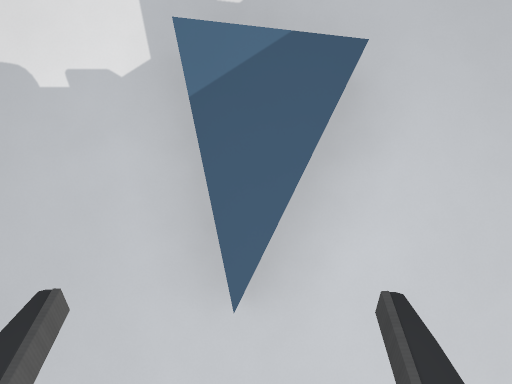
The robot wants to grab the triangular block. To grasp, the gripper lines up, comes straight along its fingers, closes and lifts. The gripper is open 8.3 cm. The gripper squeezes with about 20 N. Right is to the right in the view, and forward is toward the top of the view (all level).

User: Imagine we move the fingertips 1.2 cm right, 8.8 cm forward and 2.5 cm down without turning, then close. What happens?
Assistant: The fingers miss it, and close on air.
